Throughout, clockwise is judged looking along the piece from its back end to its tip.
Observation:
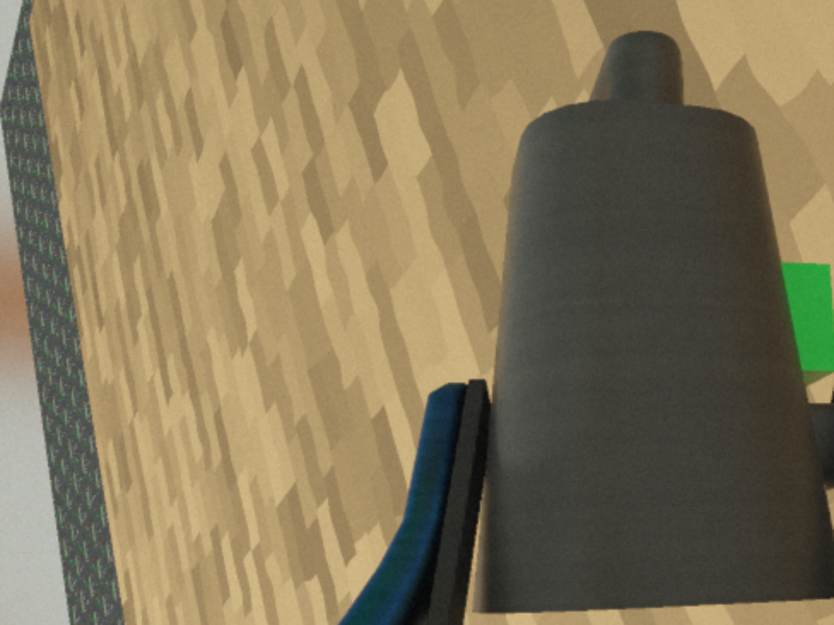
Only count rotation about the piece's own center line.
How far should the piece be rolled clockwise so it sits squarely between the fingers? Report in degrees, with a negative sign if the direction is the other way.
-15
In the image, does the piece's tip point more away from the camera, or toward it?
away
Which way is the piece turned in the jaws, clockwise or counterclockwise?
clockwise
